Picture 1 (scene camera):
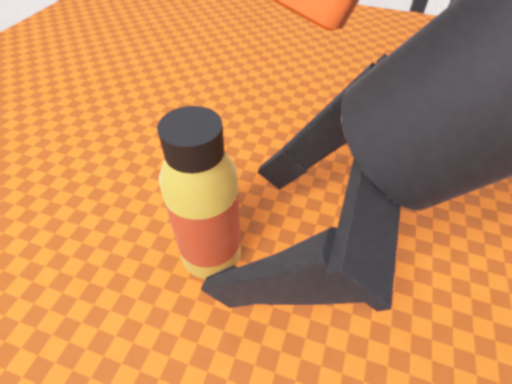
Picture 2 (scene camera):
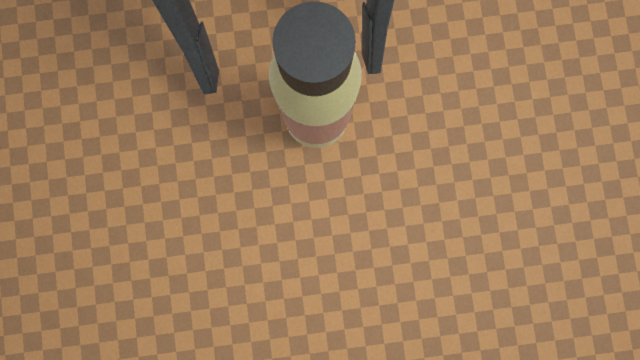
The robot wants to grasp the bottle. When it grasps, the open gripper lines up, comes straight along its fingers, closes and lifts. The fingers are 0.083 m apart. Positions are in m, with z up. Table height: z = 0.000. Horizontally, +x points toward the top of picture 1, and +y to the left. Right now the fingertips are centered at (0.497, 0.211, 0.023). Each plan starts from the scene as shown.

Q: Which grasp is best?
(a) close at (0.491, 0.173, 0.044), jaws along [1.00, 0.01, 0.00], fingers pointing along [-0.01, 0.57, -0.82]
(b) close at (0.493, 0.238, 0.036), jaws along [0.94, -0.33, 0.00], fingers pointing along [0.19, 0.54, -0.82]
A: (b)

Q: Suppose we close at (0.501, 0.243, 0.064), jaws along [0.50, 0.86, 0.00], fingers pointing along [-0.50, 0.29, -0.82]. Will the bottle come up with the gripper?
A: Yes

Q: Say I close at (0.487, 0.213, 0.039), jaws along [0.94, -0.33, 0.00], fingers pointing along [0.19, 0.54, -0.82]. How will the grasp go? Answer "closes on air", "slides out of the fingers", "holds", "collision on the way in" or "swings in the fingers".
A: slides out of the fingers

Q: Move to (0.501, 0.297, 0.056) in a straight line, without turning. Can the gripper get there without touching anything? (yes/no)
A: yes

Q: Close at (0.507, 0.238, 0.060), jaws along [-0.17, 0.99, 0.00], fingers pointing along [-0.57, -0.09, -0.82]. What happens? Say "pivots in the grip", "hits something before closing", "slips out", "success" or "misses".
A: success

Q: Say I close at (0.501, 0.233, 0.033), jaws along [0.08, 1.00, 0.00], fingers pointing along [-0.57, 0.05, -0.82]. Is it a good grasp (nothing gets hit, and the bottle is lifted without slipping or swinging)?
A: Yes

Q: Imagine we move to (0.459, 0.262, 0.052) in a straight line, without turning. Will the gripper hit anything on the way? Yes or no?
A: Yes

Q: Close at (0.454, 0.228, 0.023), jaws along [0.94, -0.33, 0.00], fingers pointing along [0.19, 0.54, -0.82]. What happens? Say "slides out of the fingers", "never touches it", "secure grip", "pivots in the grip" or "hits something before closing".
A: hits something before closing

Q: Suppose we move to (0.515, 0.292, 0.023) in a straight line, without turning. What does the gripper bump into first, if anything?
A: The bottle

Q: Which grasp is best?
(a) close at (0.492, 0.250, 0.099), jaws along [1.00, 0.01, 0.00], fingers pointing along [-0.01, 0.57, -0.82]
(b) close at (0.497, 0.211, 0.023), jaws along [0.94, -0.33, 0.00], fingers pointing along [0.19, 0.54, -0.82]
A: (a)
